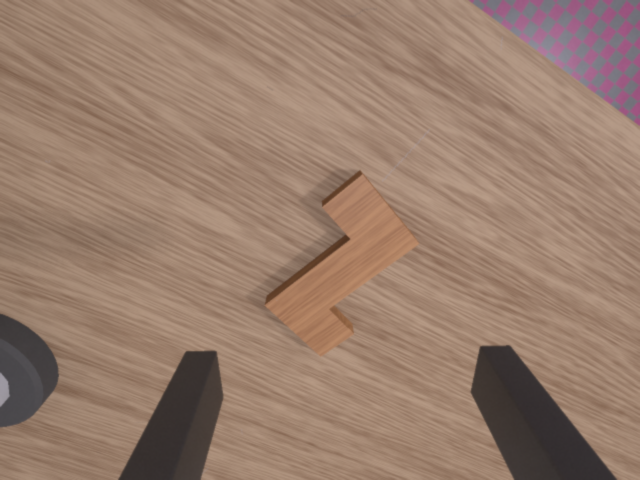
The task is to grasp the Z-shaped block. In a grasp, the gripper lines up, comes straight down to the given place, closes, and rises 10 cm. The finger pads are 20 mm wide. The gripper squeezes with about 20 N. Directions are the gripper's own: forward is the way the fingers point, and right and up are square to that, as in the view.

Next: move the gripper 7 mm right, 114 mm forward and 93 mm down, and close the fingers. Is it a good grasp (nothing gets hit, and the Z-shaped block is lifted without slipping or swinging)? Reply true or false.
false

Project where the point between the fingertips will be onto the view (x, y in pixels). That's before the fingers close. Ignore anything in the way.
(340, 356)

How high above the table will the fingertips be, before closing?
4 mm

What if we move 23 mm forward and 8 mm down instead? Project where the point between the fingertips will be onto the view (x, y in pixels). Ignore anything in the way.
(342, 344)

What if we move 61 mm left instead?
(156, 376)

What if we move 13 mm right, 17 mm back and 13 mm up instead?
(401, 379)

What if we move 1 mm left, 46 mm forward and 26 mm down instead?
(337, 344)

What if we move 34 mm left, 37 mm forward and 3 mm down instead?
(259, 314)

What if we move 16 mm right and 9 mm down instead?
(394, 393)

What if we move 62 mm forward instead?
(336, 277)
